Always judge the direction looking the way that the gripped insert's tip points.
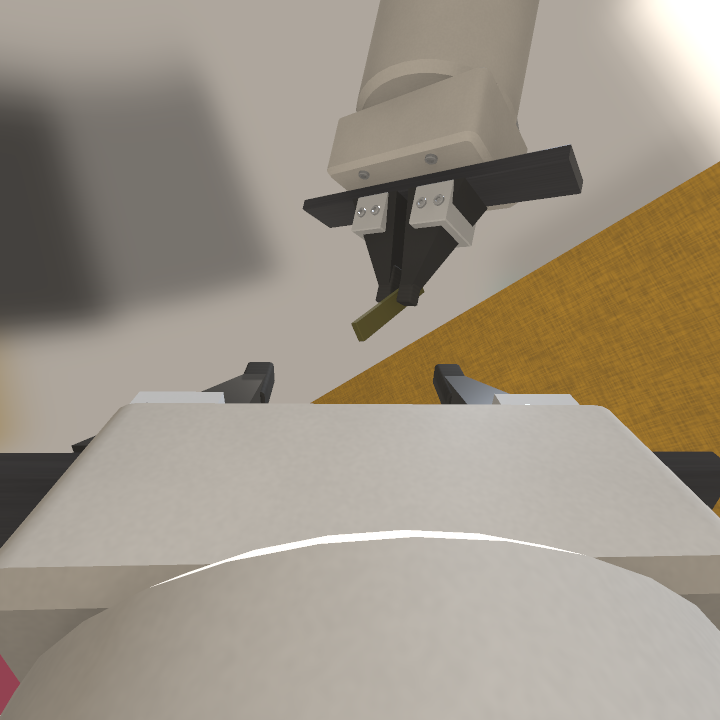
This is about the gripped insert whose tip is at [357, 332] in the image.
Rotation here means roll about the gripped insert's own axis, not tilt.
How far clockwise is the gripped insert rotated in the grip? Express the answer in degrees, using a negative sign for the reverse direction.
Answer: 11
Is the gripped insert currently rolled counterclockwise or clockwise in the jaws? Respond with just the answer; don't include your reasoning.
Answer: clockwise
